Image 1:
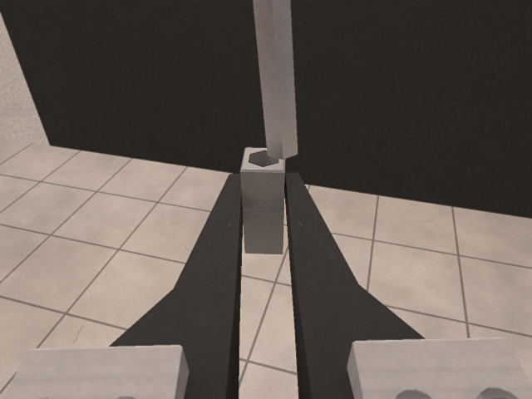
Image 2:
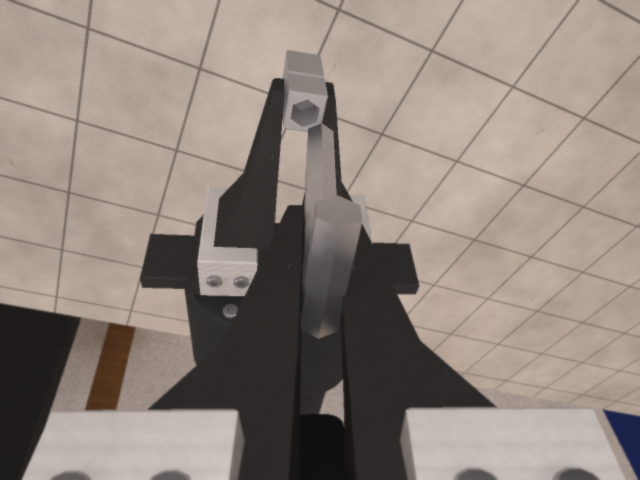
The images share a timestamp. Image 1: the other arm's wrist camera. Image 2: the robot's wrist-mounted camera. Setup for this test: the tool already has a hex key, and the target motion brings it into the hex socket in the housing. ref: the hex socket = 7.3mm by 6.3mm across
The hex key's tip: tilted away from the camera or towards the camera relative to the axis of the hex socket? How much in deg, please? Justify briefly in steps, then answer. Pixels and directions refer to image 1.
Tip at (282, 152)
20 mm back along its center line: (274, 47)
If it were straight, that would be at (284, 48)
The difference has a component of 1.3 px away from the camera
At about 1.66 px/mm, that's 1.3 / 1.66 = 0.8 mm
Its rear end leans asin(0.8 / 20) = 2° that way, so its tip points towards the camera
Final answer: towards, 2 degrees
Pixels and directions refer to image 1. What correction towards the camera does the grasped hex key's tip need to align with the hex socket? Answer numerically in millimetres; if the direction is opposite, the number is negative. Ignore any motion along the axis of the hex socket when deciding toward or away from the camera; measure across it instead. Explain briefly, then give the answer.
Image 1: tip at (282, 152), hex socket at (263, 158)
Image 2: tip at (319, 135), hex socket at (305, 113)
Let g be the gap along the axis, d the offset away from image 1's camera, and s the offset to the right in image 1
s ≈ 3.8 mm
In image 1 it looks 1.0 mm out along the axis: 0.87 g + 0.5 d - 0.01 s = 1.0
In image 2 it looks 5.3 mm out along the axis: 0.49 g - 0.85 d + 0.19 s = 5.3
Solving: g = 3.2 mm, d = -3.5 mm
Final answer: -3.5
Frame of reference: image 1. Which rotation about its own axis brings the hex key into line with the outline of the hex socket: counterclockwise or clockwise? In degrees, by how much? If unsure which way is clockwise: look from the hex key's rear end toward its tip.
clockwise, 4 degrees
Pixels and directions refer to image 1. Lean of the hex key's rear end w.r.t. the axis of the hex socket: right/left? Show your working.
Tip at (282, 152)
20 mm back along its center line: (274, 47)
If it were straight, that would be at (284, 48)
The difference has a component of 9.2 px left
At about 5.89 px/mm, that's 9.2 / 5.89 = 1.6 mm
Its rear end leans asin(1.6 / 20) = 5° that way, so its tip points right
Final answer: left
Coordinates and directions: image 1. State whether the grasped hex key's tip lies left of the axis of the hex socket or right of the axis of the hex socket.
right
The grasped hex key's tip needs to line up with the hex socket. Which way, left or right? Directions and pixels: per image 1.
left
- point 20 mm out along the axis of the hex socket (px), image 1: (262, 62)
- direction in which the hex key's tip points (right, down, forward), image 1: [0.09, 0.83, 0.55]
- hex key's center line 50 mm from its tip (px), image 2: (321, 293)
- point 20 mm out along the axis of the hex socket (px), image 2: (310, 163)
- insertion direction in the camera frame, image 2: [-0.08, -0.69, 0.72]
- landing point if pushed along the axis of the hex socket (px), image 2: (318, 128)
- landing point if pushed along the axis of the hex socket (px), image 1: (282, 167)
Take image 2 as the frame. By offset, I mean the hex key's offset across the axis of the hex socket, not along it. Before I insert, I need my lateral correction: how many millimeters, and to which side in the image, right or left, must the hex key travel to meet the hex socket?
2.8 mm, left
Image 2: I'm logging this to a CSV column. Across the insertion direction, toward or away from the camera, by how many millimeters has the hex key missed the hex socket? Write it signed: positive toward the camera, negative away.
-4.3
